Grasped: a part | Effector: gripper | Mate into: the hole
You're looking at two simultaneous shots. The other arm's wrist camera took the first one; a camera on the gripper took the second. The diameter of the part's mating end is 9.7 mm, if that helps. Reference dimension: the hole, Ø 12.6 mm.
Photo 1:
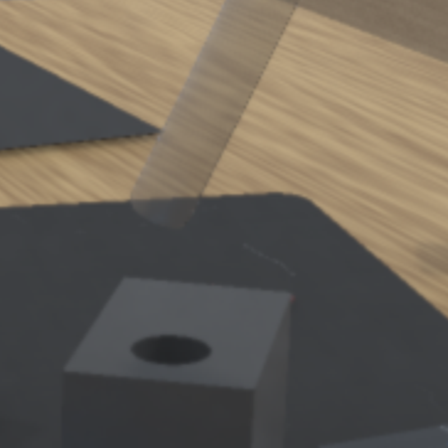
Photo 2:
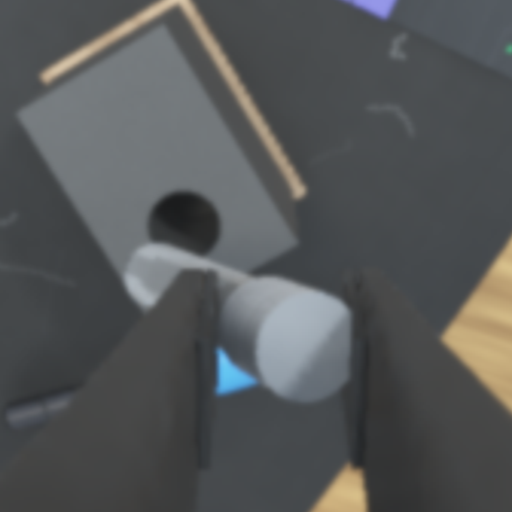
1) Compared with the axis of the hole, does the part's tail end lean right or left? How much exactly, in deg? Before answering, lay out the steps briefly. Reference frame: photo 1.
Tip at (157, 212)
30 mm back along its center line: (241, 43)
If it were straight, that would be at (163, 19)
The difference has a component of 78.8 px right
At about 6.77 px/mm, that's 78.8 / 6.77 = 11.6 mm
Its tail end leans asin(11.6 / 30) = 23° that way, so its tip points left
=> right, 23 deg
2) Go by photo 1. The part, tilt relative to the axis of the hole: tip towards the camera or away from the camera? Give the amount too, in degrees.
away, 5 deg
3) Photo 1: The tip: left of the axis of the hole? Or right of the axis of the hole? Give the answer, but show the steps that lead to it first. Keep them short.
Tip at (157, 212), hole at (171, 349)
Gap along the axis ≈ 21.9 mm
Pushed straight in, it lands at (152, 346)
Its miss has a component of 18.5 px left
Scale that way ≈ 6.43 px/mm
Offset = 18.5 / 6.43 = 2.9 mm
=> left
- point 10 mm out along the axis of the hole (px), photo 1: (173, 289)
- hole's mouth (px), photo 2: (184, 226)
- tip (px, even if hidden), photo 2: (154, 274)
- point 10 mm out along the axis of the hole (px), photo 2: (180, 244)
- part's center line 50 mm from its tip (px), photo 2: (269, 329)
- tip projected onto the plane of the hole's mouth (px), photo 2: (166, 231)
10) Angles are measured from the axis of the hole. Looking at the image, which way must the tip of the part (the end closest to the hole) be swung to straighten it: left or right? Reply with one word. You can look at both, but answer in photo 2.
right
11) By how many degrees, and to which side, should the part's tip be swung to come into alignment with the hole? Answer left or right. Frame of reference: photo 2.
17 degrees, right
